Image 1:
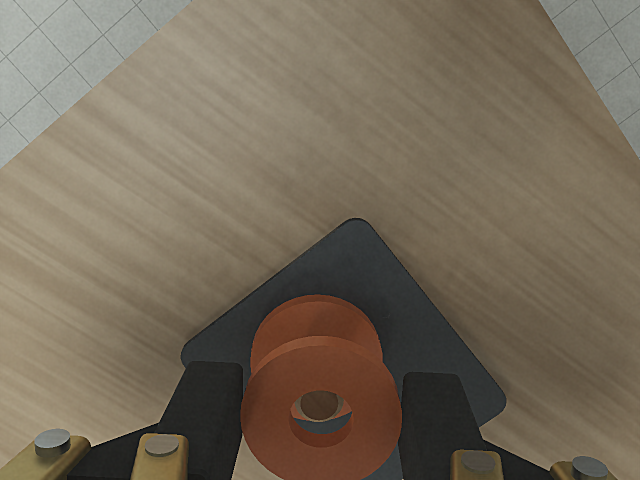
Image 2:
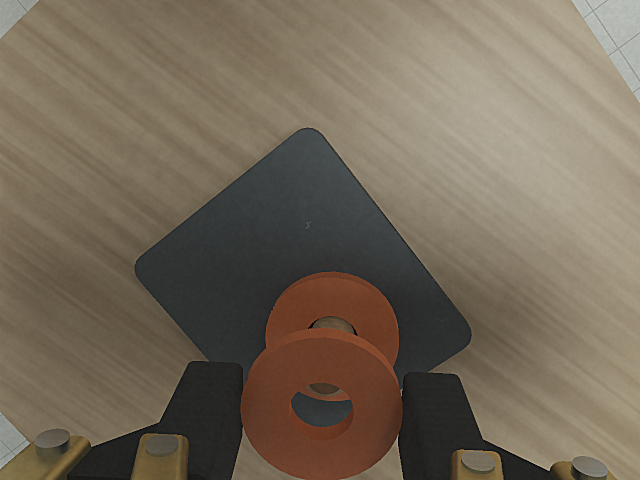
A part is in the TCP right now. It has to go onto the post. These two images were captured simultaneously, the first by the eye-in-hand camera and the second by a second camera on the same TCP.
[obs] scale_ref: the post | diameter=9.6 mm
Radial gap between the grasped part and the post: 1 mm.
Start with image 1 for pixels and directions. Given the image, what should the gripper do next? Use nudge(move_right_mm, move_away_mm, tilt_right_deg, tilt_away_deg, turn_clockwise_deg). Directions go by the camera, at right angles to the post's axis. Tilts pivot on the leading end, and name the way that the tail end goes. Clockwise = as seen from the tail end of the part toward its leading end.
nudge(-0.4, 2.2, 4, 1, 0)
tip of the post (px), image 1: [319, 403]
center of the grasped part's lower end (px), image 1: [321, 406]
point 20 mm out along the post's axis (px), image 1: [323, 470]
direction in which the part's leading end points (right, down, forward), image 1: [0.03, -0.28, 0.96]
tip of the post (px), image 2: [325, 377]
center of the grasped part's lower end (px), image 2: [321, 399]
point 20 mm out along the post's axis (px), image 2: [315, 436]
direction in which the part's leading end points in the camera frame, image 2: [0.03, -0.28, 0.96]
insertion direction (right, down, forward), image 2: [0.09, -0.26, 0.96]
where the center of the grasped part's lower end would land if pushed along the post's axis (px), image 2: [324, 387]
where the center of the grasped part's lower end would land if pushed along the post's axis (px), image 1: [320, 393]
